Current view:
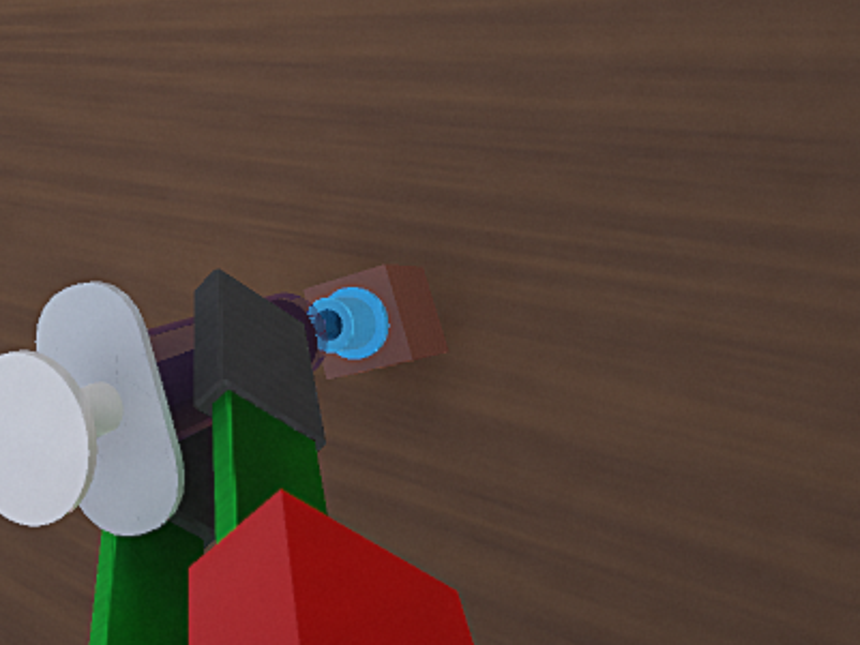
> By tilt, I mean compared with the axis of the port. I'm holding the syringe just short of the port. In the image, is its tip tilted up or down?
Up
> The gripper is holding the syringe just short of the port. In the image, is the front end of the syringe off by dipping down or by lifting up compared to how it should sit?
up
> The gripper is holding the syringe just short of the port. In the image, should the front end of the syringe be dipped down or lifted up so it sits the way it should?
down
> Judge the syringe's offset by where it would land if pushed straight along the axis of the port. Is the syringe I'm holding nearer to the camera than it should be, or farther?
It's farther than it should be.
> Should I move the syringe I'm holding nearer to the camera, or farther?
I should move it nearer.
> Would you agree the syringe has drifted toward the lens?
No
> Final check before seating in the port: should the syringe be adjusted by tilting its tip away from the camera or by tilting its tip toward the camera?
It should be adjusted by tilting its tip 2° toward the camera.
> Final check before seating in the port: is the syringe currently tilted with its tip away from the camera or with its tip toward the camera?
It is tilted with its tip 2° away from the camera.
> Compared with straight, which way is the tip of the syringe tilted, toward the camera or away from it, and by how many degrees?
Away from the camera, 2°
